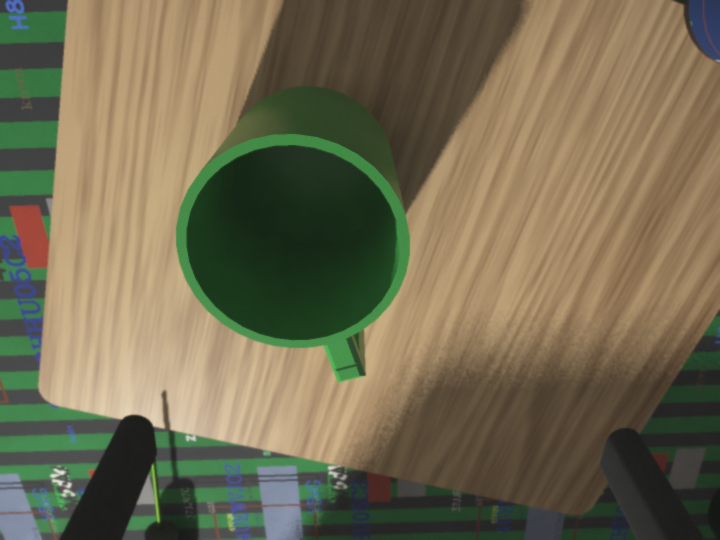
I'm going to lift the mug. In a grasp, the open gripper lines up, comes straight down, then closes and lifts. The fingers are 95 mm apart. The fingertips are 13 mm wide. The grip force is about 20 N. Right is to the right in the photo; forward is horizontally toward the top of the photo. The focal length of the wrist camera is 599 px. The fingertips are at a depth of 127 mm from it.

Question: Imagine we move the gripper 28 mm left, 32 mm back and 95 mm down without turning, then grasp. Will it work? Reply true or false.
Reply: false

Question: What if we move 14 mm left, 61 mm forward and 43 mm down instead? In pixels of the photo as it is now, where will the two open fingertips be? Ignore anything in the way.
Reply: [111, 103] and [520, 121]

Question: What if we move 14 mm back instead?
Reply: [165, 487] and [591, 497]

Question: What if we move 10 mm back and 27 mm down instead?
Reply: [191, 394] and [556, 404]
